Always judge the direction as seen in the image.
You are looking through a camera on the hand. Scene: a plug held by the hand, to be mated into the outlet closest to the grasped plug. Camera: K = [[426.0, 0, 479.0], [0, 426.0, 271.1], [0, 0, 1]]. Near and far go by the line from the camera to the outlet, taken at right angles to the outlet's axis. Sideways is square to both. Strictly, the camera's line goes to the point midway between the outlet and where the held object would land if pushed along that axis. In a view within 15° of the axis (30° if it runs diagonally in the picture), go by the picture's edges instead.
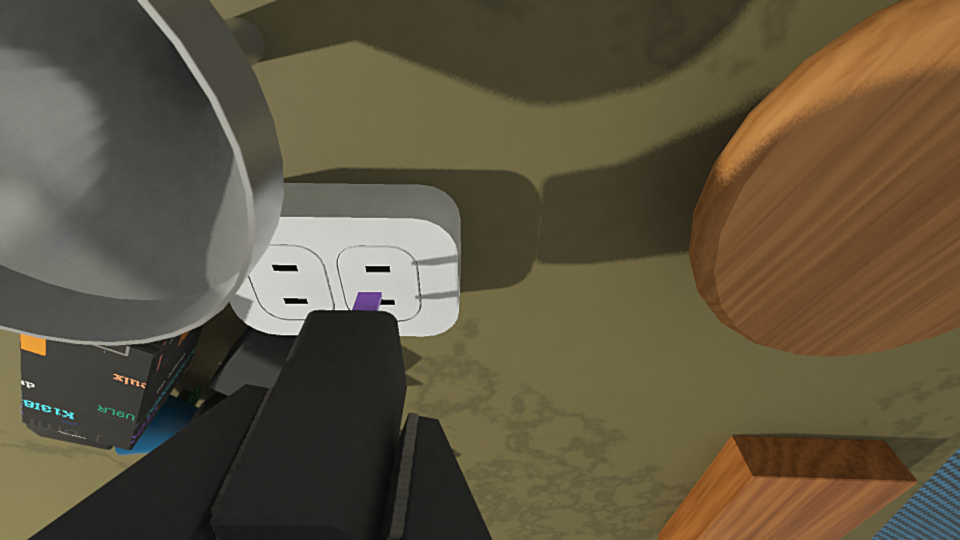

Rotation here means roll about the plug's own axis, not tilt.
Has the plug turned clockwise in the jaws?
no
